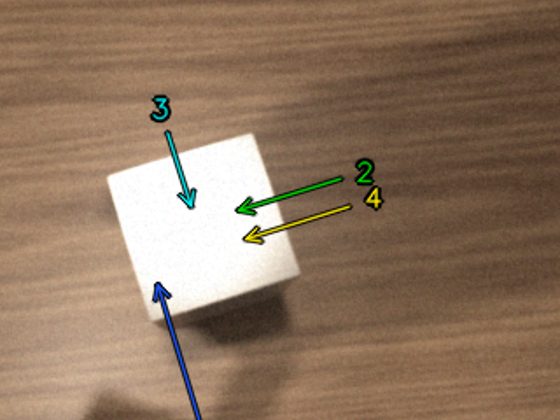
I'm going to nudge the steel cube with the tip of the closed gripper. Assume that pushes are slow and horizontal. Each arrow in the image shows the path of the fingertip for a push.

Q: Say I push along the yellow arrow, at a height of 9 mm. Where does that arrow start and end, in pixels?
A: From (349, 206) to (246, 238)

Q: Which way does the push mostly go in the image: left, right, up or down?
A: left

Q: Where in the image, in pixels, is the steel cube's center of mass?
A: (204, 241)

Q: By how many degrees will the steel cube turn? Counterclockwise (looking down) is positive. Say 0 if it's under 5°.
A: 0
